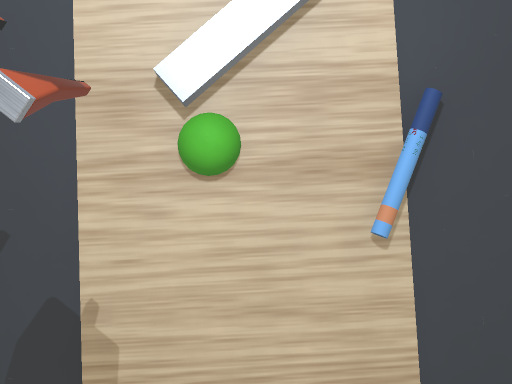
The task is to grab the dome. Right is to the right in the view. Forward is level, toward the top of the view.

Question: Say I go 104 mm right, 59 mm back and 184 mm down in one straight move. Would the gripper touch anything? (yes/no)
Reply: yes
